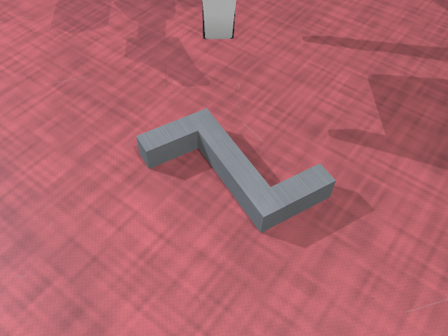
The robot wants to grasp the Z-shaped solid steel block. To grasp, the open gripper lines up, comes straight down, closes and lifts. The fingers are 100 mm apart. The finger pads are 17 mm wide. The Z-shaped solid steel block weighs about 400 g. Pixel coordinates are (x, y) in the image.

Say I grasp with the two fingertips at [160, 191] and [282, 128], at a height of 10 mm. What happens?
It's held firmly, and lifts cleanly.
